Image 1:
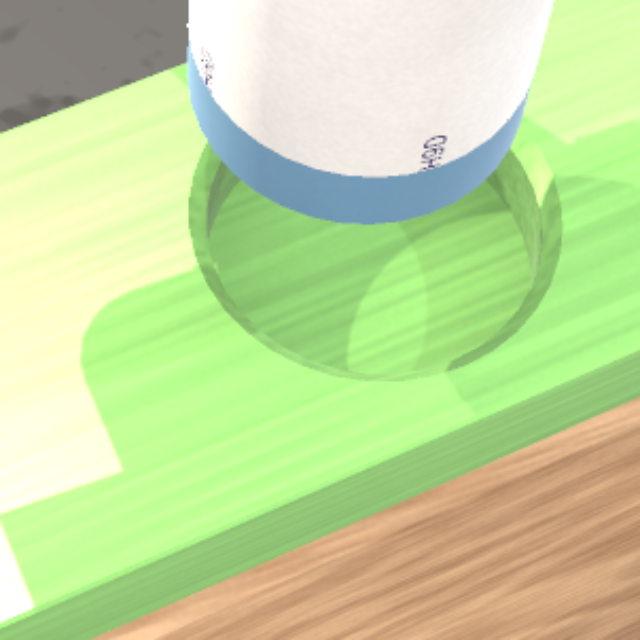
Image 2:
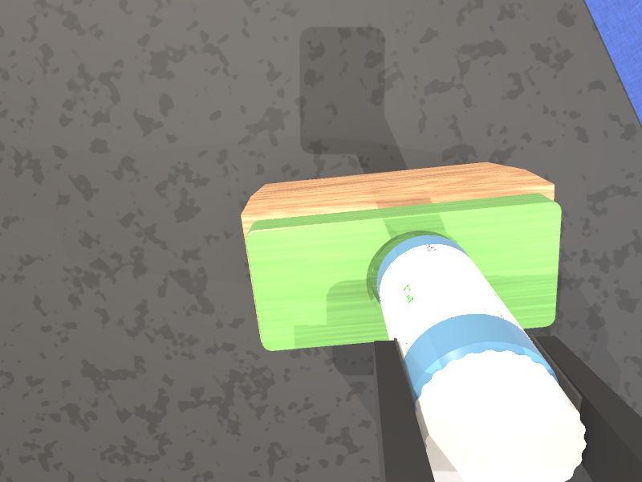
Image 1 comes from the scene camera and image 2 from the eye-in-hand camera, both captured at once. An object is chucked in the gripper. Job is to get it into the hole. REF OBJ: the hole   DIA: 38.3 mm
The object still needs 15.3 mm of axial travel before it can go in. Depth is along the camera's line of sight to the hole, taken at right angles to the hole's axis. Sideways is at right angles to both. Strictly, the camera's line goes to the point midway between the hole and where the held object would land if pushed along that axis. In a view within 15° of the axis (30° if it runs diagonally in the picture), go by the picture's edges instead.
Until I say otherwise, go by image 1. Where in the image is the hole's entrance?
(376,214)
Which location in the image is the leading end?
(355,87)
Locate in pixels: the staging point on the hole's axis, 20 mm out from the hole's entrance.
(391,113)
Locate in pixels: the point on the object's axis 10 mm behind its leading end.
(363,32)
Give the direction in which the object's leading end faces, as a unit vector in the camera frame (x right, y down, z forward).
[-0.08, 0.37, 0.92]
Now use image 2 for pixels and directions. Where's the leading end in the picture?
(424,278)
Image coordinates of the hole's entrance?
(417,279)
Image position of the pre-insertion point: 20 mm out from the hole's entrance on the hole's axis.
(427,301)
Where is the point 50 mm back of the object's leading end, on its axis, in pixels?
(458,352)
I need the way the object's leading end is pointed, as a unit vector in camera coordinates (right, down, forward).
[0.00, -0.35, 0.94]
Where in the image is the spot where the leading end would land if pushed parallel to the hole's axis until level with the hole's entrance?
(416,263)
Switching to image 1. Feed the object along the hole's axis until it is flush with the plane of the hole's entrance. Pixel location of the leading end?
(346,165)
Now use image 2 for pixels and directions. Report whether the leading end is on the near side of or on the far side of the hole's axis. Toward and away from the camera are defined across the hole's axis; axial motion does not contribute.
Near side
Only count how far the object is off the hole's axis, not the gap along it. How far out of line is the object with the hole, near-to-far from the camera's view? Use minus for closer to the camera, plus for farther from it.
-6.8 mm
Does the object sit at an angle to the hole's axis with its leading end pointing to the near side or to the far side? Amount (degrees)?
Near side, 1 degree
